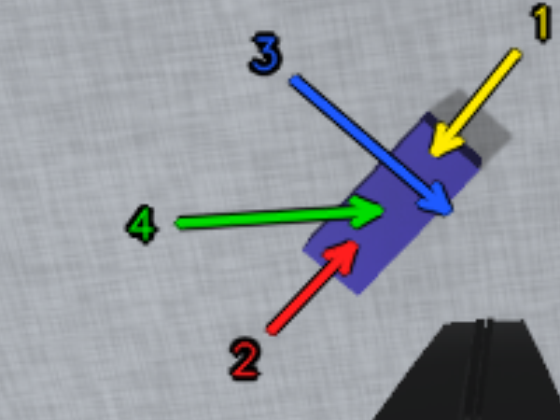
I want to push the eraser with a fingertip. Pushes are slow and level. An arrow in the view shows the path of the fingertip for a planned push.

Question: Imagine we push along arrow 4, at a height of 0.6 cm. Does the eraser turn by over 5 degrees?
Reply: Yes.
